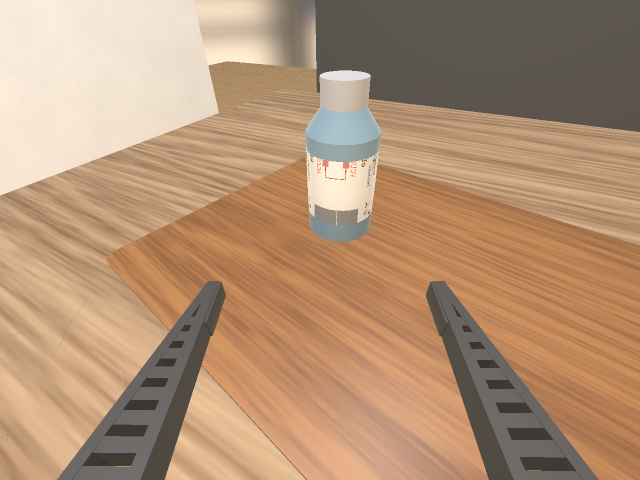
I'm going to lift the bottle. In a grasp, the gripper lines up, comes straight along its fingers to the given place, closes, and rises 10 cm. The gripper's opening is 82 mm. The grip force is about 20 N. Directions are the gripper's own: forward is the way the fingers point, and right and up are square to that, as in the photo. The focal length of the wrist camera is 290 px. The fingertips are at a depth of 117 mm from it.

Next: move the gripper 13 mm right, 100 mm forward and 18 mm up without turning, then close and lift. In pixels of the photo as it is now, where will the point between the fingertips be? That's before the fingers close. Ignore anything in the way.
(345, 147)

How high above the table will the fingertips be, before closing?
61 mm

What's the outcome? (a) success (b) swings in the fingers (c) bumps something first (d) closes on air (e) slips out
a

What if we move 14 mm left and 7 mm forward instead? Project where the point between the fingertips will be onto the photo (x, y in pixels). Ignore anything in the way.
(291, 275)

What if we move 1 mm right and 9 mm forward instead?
(326, 272)
